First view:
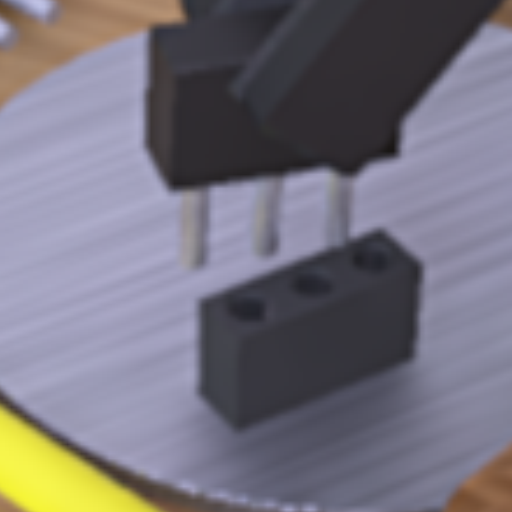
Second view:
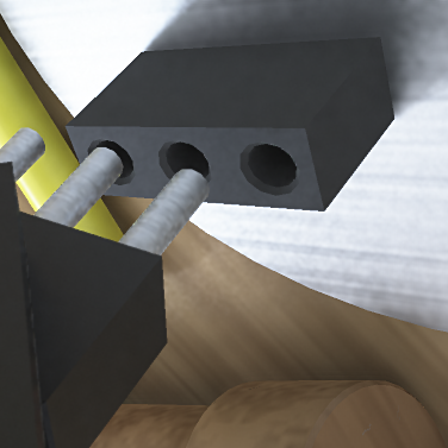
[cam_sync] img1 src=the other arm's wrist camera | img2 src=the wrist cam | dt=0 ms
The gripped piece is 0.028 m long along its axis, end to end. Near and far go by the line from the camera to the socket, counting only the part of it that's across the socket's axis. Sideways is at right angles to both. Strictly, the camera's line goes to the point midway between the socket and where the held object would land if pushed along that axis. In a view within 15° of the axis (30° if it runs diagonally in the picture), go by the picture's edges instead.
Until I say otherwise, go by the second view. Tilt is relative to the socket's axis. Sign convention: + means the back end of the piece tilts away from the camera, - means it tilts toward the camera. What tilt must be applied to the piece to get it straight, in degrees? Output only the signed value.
+2
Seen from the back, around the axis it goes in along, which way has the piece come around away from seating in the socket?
Clockwise
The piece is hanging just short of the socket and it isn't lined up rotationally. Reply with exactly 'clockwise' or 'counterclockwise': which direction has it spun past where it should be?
clockwise
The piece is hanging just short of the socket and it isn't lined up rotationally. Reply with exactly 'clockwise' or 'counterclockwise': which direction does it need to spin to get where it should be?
counterclockwise
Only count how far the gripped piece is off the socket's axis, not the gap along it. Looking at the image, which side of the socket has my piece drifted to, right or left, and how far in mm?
Left, 5 mm
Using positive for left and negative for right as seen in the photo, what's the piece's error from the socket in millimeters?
+5 mm
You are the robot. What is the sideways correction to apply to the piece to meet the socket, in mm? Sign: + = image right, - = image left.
+5 mm
